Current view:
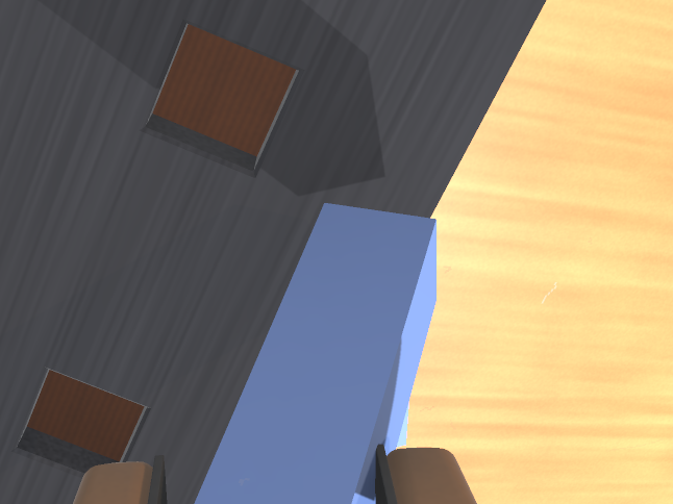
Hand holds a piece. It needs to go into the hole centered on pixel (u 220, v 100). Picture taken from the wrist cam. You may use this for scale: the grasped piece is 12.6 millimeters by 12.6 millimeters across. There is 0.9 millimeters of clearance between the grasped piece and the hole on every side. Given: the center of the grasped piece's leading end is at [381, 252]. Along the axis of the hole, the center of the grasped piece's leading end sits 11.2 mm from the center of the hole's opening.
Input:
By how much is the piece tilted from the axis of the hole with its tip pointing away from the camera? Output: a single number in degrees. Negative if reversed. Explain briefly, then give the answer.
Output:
If it were straight, the piece would be seen about 28° from end-on
It's seen about 46° from end-on
Its rear end leans 46 - 28 = 18° away from the camera, so its tip points toward the camera
=> -18

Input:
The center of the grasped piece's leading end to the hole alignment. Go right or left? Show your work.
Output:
Tip at [381, 252], hole at [220, 100]
Gap along the axis ≈ 11.2 mm
Pushed straight in, it lands at [379, 208]
Its miss has a component of 172.4 px right
Scale that way ≈ 8.23 px/mm
Offset = 172.4 / 8.23 = 20.9 mm
=> Left

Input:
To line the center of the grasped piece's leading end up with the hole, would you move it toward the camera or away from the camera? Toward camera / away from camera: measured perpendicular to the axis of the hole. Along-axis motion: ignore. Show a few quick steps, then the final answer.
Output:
Tip at [381, 252], hole at [220, 100]
Gap along the axis ≈ 11.2 mm
Pushed straight in, it lands at [379, 208]
Its miss has a component of 85.4 px away from the camera
Scale that way ≈ 7.56 px/mm
Offset = 85.4 / 7.56 = 11.3 mm
=> Toward

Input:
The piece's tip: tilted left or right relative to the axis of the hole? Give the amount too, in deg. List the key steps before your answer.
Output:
Tip at [381, 252]
30 mm back along its center line: [303, 476]
If it were straight, that would be at [387, 420]
The difference has a component of 71.2 px left
At about 11.34 px/mm, that's 71.2 / 11.34 = 6.3 mm
Its rear end leans asin(6.3 / 30) = 12° that way, so its tip points right
=> Right, 12°

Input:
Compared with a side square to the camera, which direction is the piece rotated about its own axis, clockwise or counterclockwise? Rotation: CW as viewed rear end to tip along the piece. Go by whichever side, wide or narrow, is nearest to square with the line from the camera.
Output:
Counterclockwise

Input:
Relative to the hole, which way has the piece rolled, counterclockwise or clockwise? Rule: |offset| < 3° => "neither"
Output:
Counterclockwise

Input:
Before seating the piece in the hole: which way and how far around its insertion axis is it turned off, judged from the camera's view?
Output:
counterclockwise 25°

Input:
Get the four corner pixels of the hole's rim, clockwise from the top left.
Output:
[185, 24], [298, 72], [253, 173], [144, 128]

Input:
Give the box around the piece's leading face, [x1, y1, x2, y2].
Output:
[324, 202, 436, 301]

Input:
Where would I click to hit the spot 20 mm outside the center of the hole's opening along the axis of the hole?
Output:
[195, 168]

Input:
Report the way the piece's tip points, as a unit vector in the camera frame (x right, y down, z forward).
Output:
[0.30, -0.57, 0.76]
